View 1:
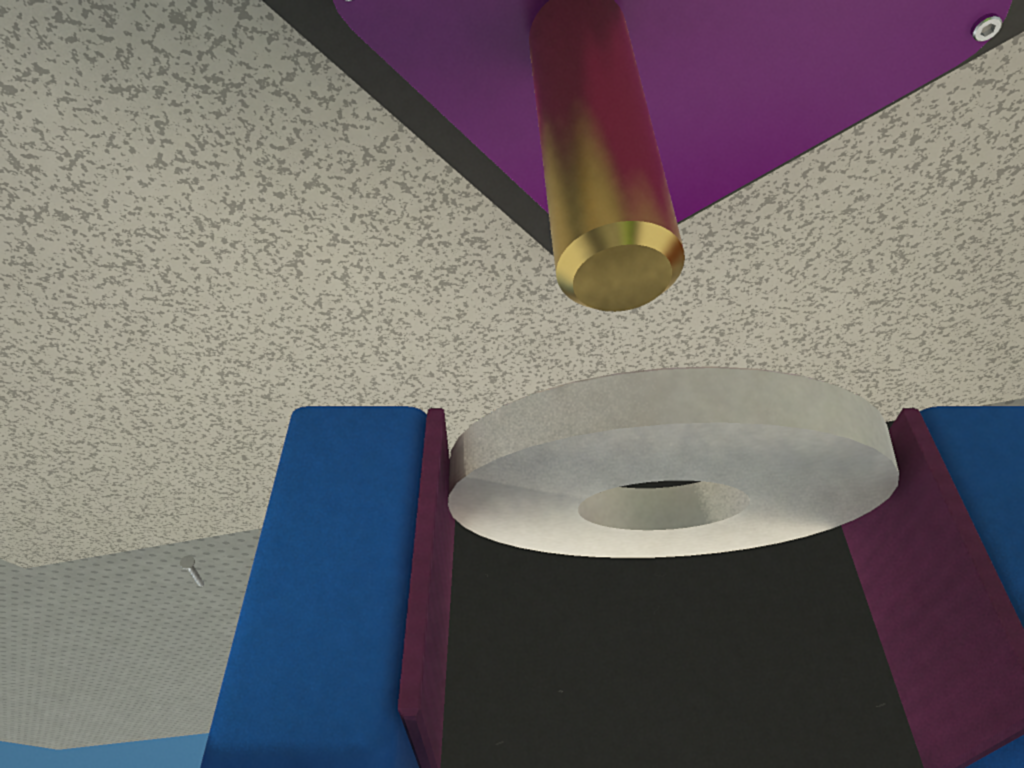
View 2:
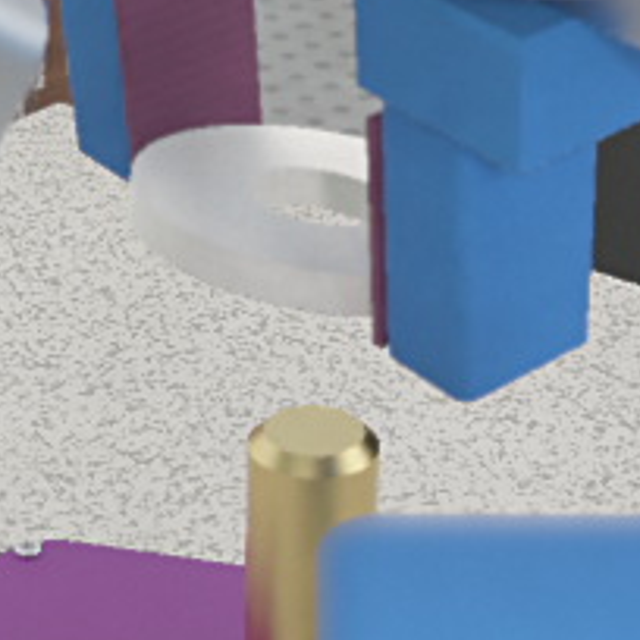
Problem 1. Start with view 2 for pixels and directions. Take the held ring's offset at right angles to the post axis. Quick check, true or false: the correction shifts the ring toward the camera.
False
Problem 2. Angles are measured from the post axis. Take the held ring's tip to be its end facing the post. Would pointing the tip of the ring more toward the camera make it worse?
Yes
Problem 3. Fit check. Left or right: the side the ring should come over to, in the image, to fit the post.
Right
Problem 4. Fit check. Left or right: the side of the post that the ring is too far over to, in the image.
Left
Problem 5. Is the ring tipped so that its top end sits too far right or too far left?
right
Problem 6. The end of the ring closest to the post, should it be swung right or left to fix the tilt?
It should be swung right.
